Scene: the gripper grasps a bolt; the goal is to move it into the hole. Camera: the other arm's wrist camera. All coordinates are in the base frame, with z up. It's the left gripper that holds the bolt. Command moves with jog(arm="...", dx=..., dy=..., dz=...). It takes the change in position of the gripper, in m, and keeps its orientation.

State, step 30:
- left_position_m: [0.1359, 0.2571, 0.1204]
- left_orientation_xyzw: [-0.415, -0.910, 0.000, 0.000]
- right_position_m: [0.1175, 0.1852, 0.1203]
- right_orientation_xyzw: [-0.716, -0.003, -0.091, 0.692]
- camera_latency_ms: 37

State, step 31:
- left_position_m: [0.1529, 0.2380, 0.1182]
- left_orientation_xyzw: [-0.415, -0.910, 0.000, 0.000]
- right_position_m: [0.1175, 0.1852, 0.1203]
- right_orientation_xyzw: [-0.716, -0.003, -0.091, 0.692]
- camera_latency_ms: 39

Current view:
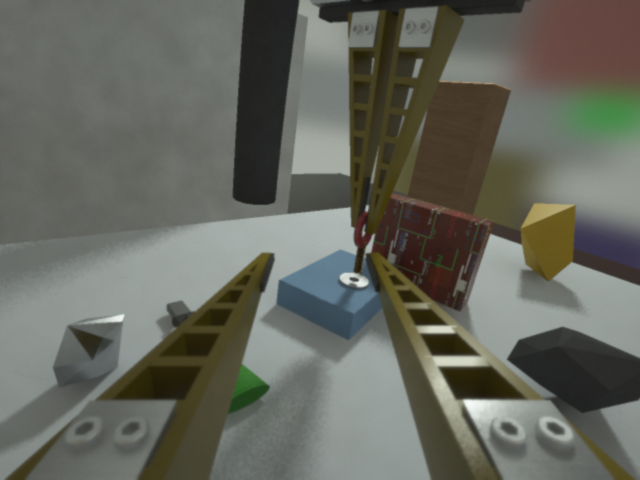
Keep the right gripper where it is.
jog(arm="right", dx=0.0000, dy=0.0000, dz=0.0000)
